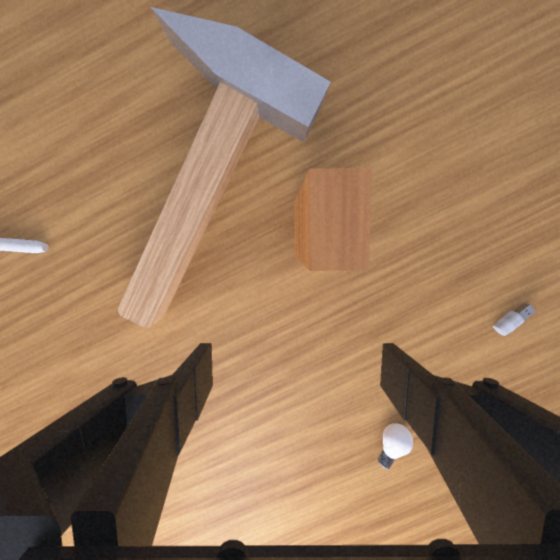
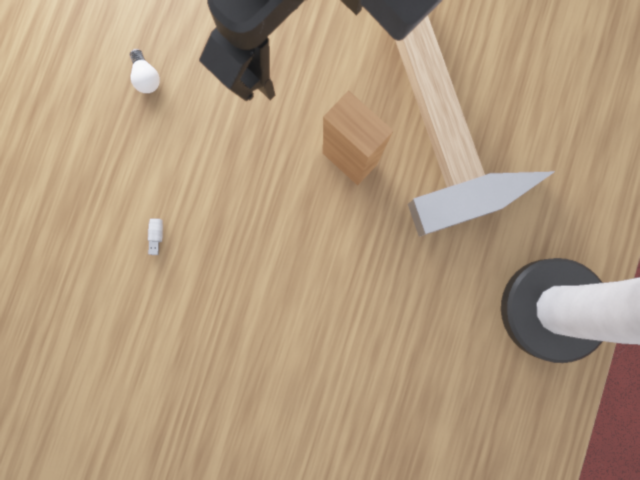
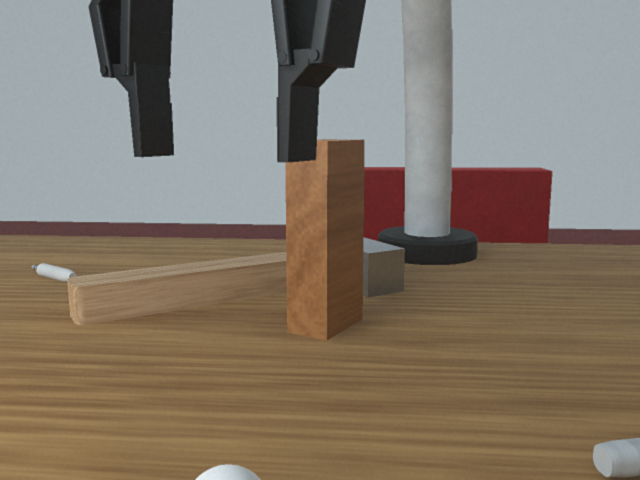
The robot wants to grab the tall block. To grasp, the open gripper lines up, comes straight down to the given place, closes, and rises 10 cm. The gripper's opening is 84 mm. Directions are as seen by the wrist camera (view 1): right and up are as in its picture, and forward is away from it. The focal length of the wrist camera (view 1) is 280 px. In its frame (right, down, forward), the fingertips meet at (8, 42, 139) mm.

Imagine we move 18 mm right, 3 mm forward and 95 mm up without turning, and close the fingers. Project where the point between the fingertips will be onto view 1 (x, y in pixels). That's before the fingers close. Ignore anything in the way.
(331, 175)

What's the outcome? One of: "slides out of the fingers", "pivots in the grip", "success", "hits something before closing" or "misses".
success
